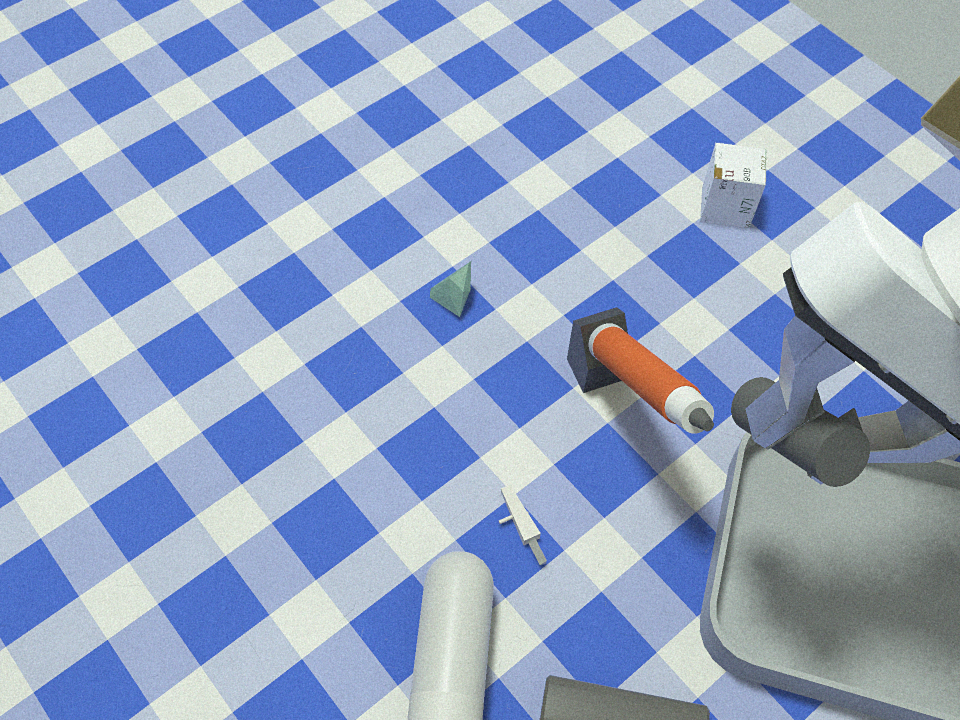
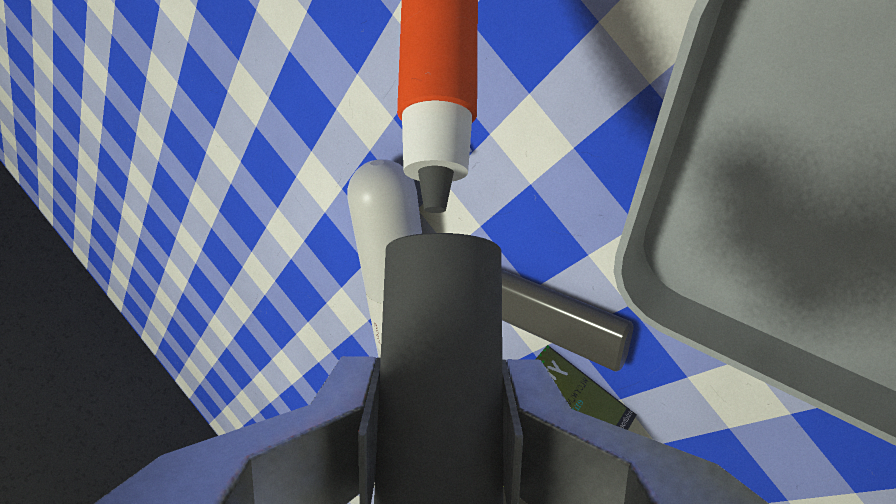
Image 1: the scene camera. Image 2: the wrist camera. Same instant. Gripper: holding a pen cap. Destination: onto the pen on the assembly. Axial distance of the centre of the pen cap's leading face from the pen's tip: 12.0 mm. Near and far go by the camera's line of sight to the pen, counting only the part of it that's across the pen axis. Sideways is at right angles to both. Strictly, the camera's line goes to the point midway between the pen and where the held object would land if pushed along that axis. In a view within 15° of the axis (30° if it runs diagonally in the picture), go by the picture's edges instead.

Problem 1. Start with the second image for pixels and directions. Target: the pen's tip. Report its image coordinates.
(435, 210)
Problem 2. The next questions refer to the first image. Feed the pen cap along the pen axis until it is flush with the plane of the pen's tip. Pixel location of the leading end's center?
(738, 391)
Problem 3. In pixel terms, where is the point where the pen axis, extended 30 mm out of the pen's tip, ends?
(750, 460)
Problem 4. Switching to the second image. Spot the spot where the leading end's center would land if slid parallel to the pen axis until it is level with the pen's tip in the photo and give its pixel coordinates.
(444, 183)
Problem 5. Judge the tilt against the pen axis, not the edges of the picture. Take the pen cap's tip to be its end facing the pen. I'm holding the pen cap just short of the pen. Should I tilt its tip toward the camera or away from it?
Toward the camera.
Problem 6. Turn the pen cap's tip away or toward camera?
toward
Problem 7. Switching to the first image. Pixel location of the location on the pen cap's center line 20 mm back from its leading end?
(788, 423)
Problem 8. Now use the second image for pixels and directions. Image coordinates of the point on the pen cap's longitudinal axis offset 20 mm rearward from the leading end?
(441, 366)
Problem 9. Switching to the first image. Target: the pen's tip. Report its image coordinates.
(708, 425)
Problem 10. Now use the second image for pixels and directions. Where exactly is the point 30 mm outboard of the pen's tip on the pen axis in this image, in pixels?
(431, 357)
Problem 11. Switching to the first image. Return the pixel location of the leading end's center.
(755, 403)
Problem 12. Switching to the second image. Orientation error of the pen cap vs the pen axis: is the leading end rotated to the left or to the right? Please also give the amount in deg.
0 deg
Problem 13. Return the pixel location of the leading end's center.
(443, 249)
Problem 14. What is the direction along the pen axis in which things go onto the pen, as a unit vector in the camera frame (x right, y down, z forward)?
[0.02, -0.98, 0.22]
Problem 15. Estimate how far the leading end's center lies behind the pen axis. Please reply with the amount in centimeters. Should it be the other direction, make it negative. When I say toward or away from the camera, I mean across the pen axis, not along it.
-1.6
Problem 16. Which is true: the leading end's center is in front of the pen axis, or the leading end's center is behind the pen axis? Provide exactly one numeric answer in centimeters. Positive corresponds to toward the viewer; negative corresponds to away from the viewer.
1.6
